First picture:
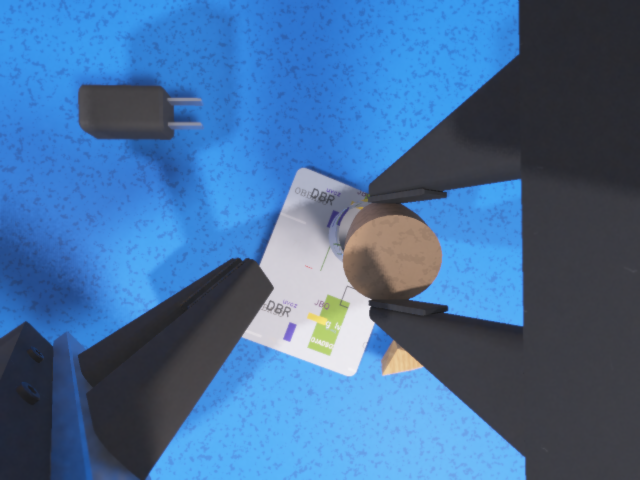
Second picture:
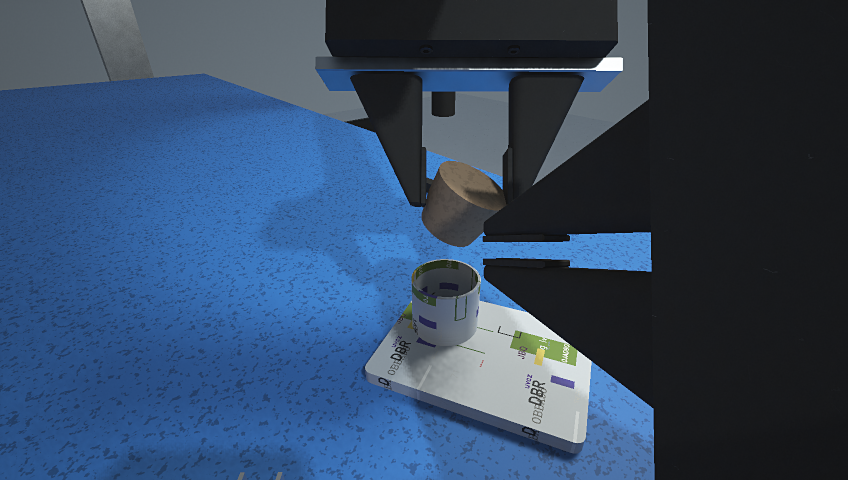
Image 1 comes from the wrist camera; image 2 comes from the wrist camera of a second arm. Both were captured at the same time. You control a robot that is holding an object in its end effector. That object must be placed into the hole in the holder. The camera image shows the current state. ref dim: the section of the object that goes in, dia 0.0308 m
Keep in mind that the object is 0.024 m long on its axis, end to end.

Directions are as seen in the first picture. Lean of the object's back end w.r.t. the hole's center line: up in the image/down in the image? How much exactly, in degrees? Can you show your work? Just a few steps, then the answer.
Leading end at (383, 232)
20 mm back along its center line: (390, 255)
If it were straight, that would be at (399, 229)
The difference has a component of 25.6 px down in the image
At about 2.95 px/mm, that's 25.6 / 2.95 = 8.7 mm
Its back end leans asin(8.7 / 20) = 26° that way, so its leading end points up in the image
Final answer: 26 degrees down
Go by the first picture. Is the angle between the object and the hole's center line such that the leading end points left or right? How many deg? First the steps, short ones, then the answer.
Leading end at (383, 232)
20 mm back along its center line: (390, 255)
If it were straight, that would be at (399, 229)
The difference has a component of 7.5 px left
At about 2.88 px/mm, that's 7.5 / 2.88 = 2.6 mm
Its back end leans asin(2.6 / 20) = 7° that way, so its leading end points right
Final answer: 7 degrees right
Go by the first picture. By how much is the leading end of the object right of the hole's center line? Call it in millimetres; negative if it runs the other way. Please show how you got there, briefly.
Leading end at (383, 232), hole at (371, 234)
Gap along the axis ≈ 29.5 mm
Pushed straight in, it lands at (367, 234)
Its miss has a component of 4.2 px left
Scale that way ≈ 2.09 px/mm
Offset = 4.2 / 2.09 = 2.0 mm
Final answer: -2.0
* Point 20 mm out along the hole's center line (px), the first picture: (382, 233)
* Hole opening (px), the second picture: (446, 277)
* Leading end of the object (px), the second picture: (447, 226)
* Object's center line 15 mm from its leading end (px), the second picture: (463, 201)
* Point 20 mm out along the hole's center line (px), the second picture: (446, 242)
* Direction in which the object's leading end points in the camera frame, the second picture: [-0.43, 0.71, 0.55]
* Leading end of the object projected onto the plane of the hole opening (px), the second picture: (446, 279)
